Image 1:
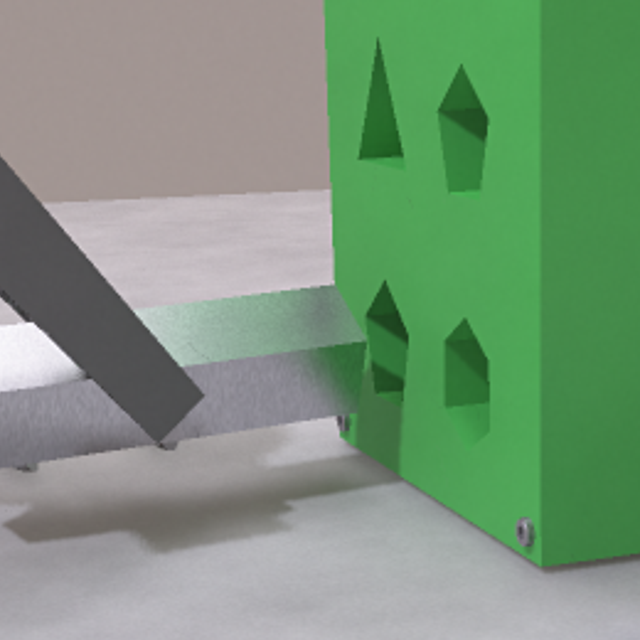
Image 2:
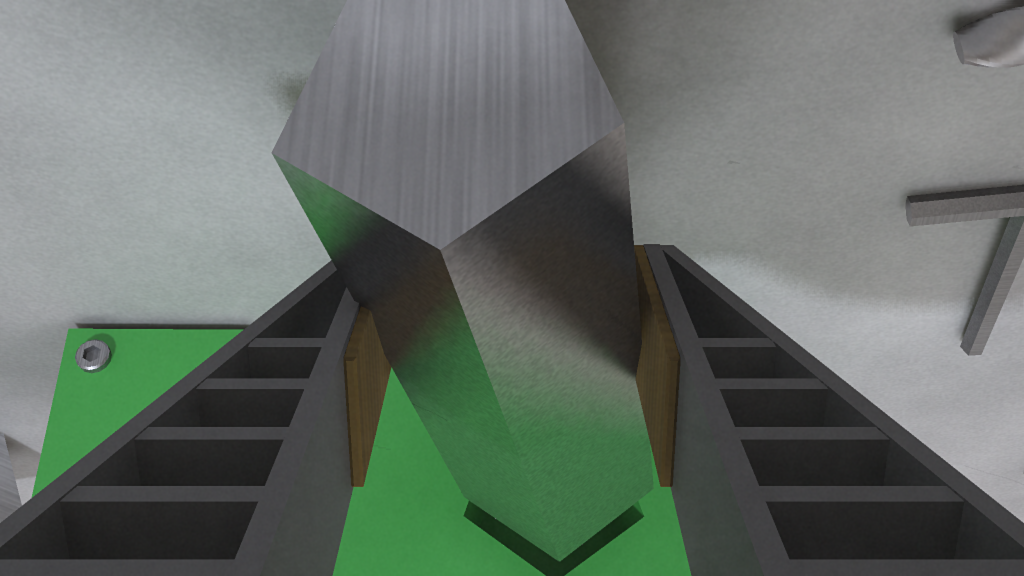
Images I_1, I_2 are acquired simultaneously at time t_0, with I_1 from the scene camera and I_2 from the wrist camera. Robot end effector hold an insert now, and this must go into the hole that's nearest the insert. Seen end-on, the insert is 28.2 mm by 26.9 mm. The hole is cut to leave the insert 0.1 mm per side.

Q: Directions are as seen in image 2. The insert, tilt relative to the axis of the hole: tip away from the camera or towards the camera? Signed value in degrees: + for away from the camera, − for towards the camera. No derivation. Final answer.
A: 1
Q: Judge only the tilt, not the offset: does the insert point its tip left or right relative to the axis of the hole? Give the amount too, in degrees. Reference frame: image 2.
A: Right, 9°
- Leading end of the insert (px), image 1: [337, 352]
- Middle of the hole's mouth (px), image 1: [386, 347]
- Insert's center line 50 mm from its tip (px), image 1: [126, 381]
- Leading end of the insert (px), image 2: [557, 463]
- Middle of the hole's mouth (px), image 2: [553, 488]
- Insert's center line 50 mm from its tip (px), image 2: [511, 310]
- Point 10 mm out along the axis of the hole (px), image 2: [556, 466]
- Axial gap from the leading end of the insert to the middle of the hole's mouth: 11.5 mm
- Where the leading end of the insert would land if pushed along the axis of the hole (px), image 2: [553, 488]
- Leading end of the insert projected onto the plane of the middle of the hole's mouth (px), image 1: [386, 346]
